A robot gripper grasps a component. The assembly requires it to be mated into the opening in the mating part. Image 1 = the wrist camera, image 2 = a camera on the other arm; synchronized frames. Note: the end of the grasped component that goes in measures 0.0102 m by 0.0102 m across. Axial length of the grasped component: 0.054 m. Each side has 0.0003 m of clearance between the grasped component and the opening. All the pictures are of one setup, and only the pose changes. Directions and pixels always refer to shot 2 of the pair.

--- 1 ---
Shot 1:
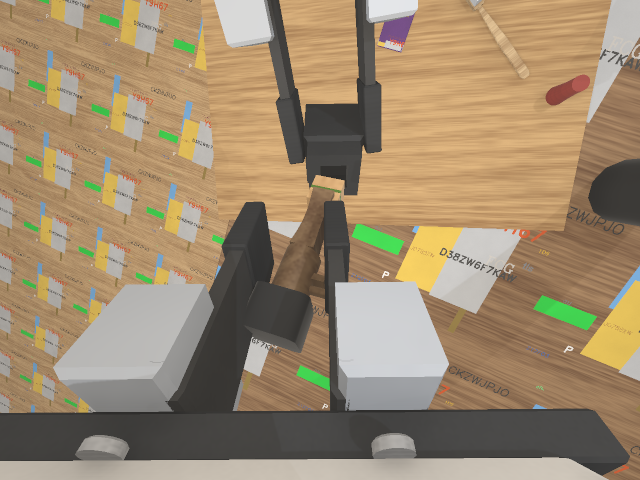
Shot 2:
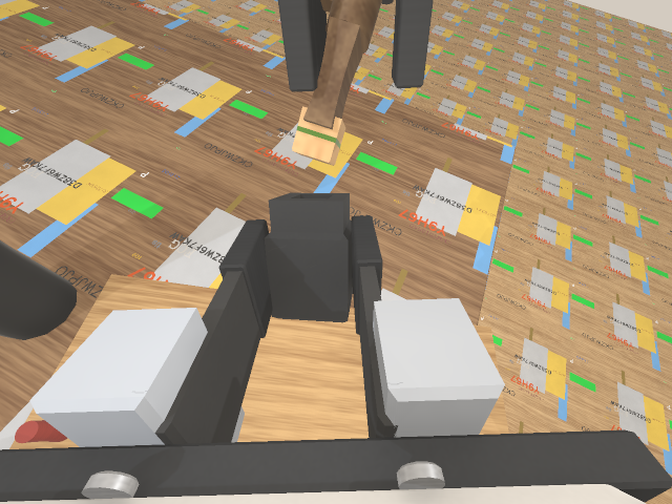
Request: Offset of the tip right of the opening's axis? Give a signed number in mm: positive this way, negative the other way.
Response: 0.7
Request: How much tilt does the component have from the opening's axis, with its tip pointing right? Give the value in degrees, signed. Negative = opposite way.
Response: -18
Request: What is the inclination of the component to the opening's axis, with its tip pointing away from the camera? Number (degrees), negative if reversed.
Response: -1
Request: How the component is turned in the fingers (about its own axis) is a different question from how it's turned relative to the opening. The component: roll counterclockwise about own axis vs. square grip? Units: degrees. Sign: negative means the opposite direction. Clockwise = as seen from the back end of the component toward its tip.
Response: 1
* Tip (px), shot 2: [314, 158]

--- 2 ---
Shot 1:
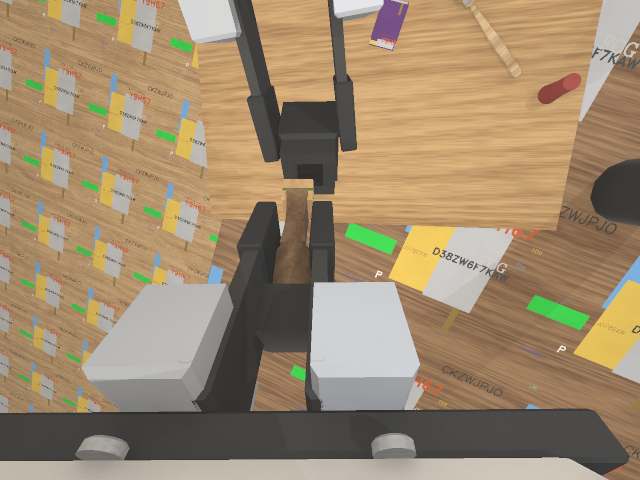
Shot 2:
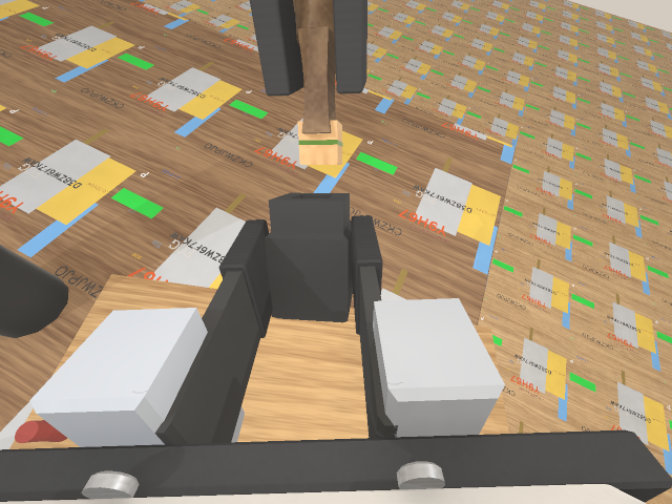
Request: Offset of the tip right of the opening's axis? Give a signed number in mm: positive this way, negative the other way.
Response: 2.9
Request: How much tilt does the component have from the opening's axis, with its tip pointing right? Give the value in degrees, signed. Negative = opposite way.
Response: 0
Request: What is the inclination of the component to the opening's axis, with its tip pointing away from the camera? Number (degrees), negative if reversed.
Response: 0
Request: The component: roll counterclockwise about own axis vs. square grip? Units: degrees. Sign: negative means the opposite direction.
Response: -1
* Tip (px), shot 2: [322, 164]
